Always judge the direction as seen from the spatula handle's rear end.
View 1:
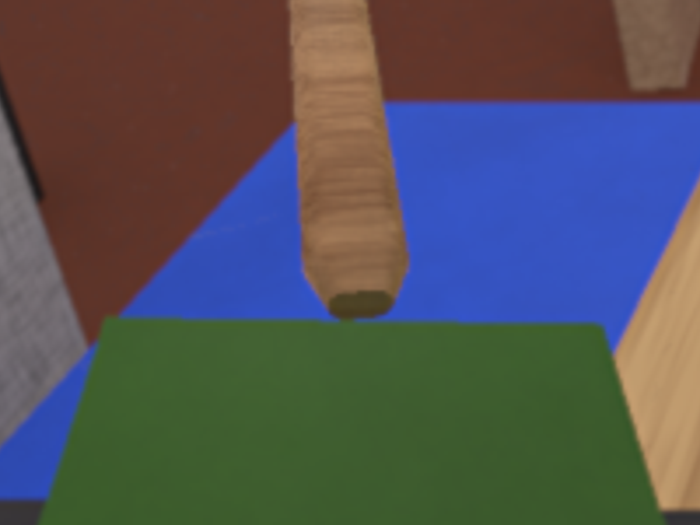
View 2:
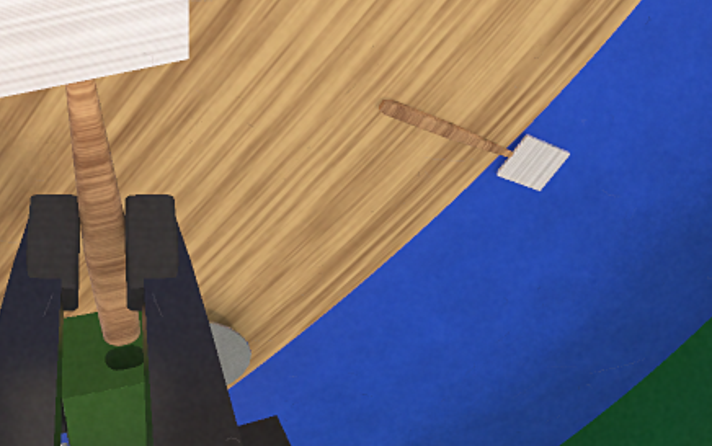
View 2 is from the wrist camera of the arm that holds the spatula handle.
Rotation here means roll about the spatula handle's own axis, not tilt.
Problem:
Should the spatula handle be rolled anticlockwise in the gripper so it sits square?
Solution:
No
